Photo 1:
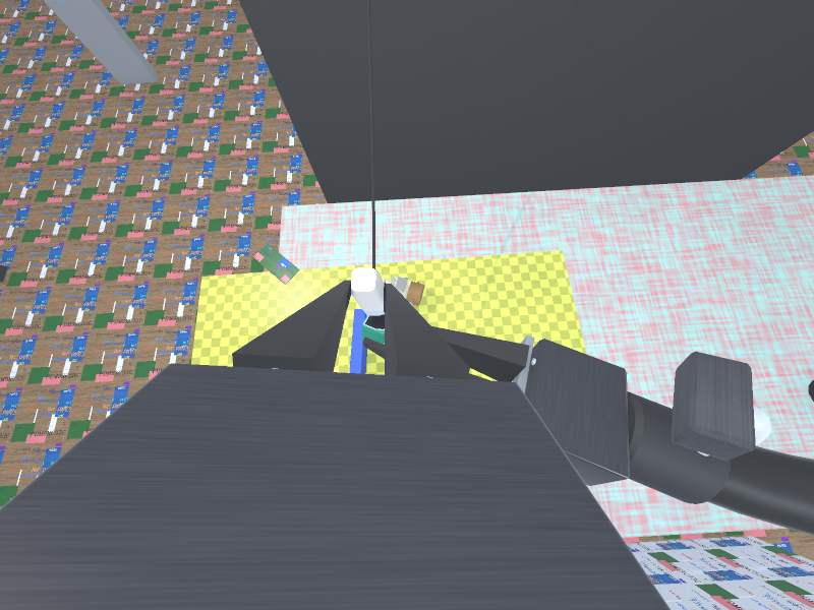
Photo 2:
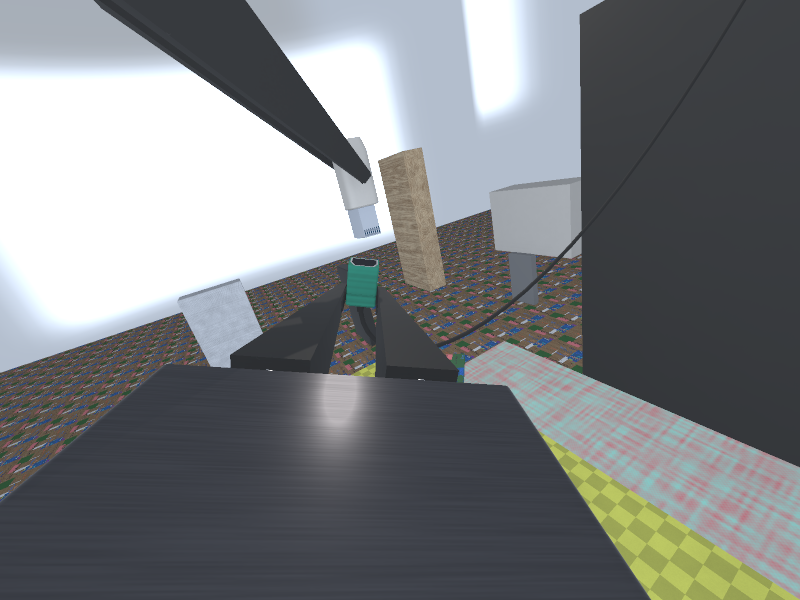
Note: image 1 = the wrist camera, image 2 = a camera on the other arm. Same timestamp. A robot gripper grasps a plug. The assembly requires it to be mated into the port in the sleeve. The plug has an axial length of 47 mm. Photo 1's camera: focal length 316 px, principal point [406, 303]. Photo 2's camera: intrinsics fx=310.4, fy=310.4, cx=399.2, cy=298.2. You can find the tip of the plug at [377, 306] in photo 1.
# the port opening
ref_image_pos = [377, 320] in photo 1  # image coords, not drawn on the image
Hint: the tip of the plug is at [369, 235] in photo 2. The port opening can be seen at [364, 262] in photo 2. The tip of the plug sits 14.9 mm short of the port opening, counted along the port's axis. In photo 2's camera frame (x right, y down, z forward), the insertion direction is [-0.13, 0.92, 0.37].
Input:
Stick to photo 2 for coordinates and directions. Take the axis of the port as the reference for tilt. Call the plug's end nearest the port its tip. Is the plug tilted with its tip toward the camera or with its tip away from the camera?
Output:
It's tilted 5° with its tip toward the camera.
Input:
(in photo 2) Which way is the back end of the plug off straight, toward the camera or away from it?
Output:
Away from the camera, by 5°.
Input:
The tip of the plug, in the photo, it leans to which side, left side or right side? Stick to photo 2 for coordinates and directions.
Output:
right
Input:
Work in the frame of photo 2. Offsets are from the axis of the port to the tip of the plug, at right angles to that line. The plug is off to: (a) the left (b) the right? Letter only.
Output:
b
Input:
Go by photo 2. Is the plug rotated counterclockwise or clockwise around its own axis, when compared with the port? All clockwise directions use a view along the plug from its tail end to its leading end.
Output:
counterclockwise
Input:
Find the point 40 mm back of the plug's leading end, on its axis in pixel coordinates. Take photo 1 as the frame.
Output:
[366, 284]
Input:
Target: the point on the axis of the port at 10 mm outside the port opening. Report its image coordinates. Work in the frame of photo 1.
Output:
[378, 312]
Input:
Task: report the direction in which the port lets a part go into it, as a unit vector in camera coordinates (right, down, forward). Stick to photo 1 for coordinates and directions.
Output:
[-0.14, 0.56, 0.82]
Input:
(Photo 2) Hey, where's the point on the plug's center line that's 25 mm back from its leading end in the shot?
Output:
[357, 188]
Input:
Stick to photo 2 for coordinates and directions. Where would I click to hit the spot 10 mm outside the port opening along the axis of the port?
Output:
[365, 244]
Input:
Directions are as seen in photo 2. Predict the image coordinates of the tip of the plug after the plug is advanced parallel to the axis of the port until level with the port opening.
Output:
[366, 261]
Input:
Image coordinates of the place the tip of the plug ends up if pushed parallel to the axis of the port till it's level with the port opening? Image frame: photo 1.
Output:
[376, 318]
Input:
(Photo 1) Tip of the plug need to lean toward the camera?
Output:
Yes
